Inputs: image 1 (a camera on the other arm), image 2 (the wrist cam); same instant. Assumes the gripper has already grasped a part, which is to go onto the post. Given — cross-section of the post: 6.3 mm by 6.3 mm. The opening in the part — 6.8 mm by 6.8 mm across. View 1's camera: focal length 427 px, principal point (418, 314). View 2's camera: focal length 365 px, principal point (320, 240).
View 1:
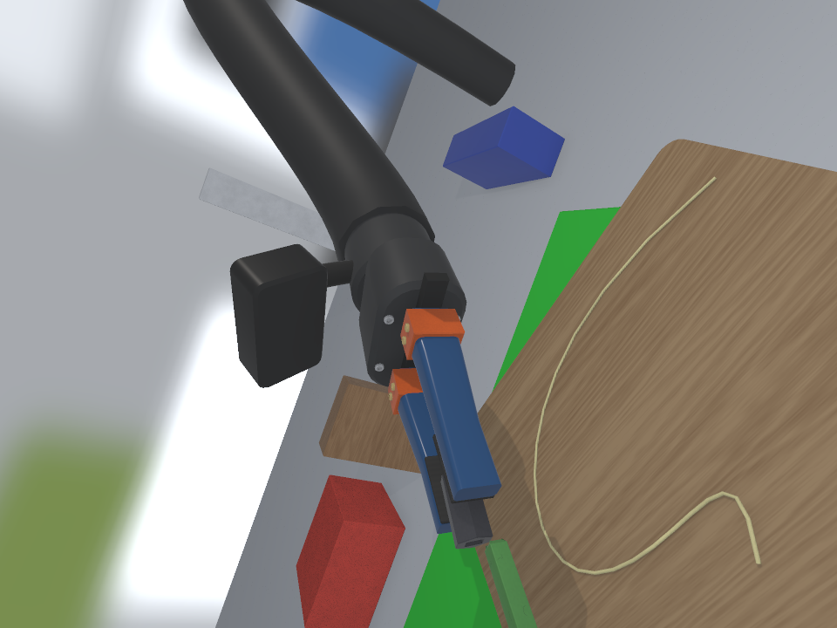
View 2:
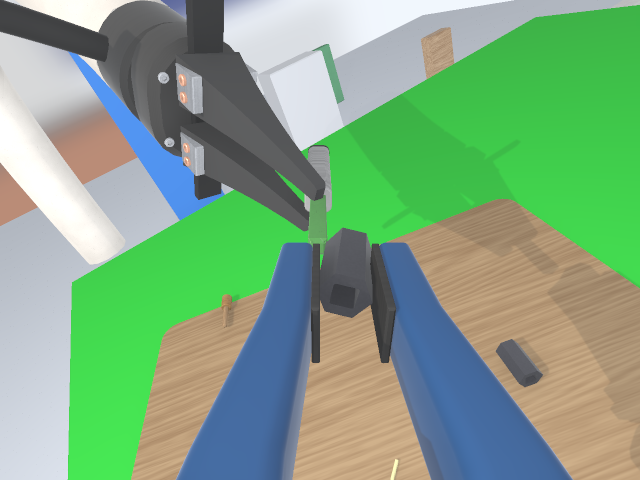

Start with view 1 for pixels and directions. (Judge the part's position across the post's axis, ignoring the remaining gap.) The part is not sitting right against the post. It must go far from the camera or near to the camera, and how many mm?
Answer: Near to the camera, by 8 mm.

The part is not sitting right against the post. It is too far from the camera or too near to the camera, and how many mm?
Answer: Too far from the camera, by 8 mm.

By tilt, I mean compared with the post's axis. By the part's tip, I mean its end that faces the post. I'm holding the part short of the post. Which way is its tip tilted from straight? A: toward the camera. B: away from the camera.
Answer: B

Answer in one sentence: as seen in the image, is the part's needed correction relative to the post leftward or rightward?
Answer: Its needed correction is rightward.

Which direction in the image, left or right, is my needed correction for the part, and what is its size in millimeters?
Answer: Right, 7 mm

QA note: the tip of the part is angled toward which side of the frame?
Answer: Left

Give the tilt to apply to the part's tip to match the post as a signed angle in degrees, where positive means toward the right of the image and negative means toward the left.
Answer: +3°

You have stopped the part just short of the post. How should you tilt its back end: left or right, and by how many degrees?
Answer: Left, 3°
